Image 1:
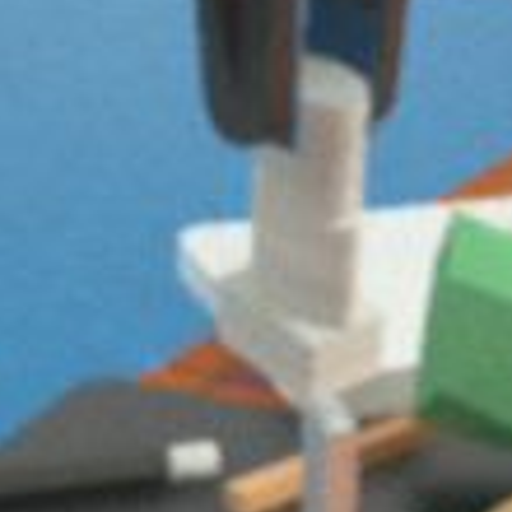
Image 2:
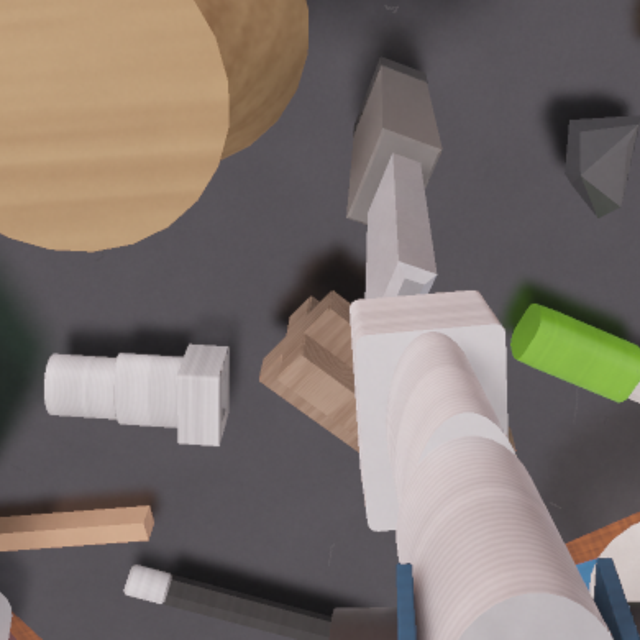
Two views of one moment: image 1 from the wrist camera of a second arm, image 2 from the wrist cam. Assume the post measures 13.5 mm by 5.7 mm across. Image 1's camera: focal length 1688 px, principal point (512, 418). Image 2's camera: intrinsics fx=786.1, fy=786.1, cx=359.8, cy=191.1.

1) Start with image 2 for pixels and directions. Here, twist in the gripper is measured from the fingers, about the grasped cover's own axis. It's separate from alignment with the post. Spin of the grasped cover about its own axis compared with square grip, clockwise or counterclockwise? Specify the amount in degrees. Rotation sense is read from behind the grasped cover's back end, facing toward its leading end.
1° counterclockwise
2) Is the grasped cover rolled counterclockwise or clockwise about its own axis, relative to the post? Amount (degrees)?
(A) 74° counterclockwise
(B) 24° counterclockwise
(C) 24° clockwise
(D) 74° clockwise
B
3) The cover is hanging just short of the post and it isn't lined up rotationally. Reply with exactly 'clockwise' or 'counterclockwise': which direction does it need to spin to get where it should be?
clockwise
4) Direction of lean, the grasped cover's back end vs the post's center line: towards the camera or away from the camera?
towards
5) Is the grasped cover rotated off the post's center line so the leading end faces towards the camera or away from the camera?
away
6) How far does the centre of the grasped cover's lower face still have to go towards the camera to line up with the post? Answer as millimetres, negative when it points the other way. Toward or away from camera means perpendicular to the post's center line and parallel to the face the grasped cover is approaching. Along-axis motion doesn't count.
6.0
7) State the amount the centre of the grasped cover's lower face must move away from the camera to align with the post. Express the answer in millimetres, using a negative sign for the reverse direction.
-6.0
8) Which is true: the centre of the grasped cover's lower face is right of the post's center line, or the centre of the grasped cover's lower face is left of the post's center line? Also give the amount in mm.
2.0 mm right
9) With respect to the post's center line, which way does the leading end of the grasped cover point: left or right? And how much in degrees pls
6° left
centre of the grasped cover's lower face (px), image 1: (299, 354)
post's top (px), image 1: (330, 406)
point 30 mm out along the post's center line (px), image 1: (333, 243)
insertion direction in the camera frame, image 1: [-0.07, 0.90, 0.42]
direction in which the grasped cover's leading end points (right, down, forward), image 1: [-0.12, 0.80, 0.59]
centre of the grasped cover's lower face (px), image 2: (419, 384)
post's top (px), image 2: (400, 312)
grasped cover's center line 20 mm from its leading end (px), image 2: (447, 466)
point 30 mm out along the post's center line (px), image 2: (408, 462)
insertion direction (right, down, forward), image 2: [0.02, -0.38, 0.93]
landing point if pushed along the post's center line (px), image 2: (417, 348)
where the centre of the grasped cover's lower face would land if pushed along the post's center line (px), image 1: (298, 398)
